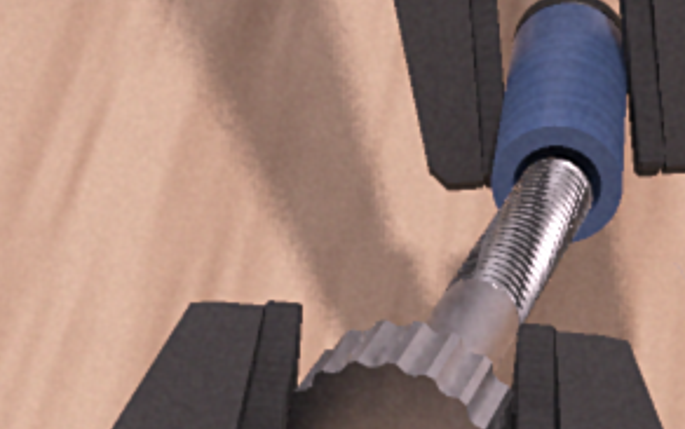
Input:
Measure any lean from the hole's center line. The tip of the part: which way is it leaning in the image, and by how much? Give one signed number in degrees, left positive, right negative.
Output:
-12°
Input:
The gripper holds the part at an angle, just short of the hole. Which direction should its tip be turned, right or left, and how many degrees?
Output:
Left, 12 degrees
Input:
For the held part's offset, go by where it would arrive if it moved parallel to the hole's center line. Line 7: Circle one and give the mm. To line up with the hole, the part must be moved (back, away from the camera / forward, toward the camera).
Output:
Back, away from the camera, 4.0 mm
